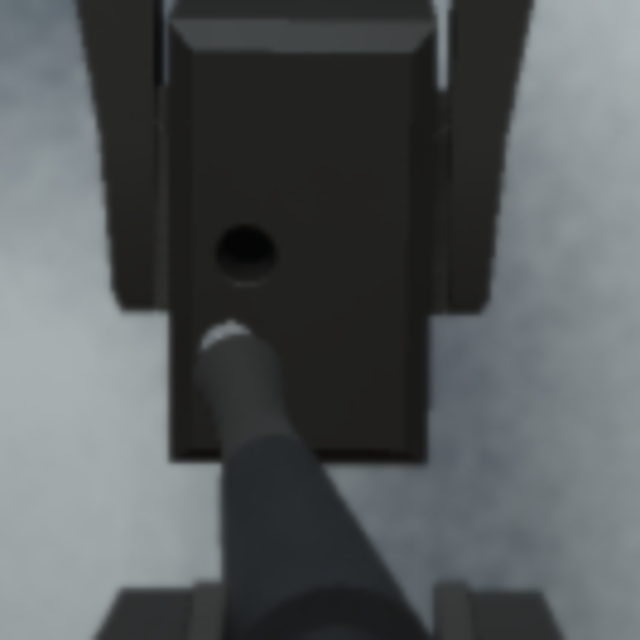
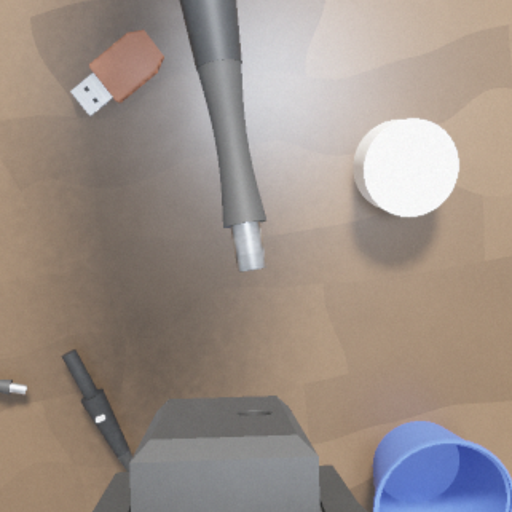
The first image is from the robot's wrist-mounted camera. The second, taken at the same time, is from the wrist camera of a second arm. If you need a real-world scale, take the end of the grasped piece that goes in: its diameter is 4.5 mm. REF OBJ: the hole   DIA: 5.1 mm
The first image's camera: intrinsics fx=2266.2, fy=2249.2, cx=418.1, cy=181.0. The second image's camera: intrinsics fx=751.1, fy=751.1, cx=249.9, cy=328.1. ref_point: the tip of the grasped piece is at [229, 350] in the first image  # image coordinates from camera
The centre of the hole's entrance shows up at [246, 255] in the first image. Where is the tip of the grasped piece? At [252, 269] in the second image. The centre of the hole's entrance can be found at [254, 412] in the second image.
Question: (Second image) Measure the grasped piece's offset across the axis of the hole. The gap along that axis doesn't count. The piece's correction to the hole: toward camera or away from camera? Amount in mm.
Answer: Toward camera, 1.9 mm.

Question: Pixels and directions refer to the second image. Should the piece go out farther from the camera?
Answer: No

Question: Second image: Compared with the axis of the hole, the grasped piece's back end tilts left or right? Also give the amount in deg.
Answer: 8° left

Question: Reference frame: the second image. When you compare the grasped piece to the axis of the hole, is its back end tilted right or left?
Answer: left
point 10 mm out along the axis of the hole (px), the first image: [240, 287]
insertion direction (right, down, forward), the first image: [-0.03, -0.23, 0.97]
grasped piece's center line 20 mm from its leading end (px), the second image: [230, 135]
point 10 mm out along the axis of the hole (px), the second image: [252, 345]
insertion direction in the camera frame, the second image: [0.03, 1.00, 0.05]
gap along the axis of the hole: 21.1 mm
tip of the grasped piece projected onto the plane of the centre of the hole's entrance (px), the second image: [256, 410]
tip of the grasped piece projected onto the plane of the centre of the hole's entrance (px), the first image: [241, 276]

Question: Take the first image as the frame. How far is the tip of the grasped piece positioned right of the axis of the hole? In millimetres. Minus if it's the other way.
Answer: -0.1
